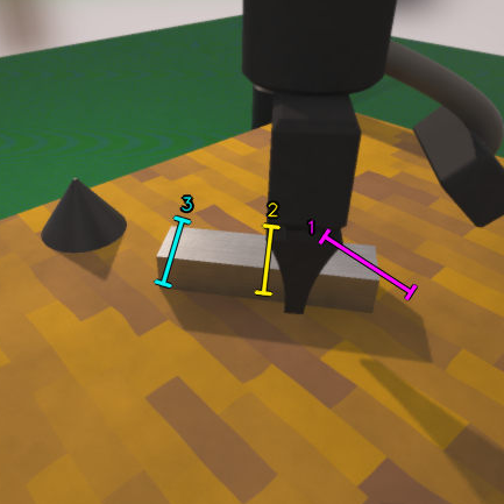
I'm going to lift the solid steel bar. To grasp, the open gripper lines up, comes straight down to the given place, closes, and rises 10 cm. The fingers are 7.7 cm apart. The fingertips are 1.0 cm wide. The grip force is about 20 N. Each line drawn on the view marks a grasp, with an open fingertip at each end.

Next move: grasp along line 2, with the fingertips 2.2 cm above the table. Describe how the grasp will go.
It's held firmly, and lifts cleanly.
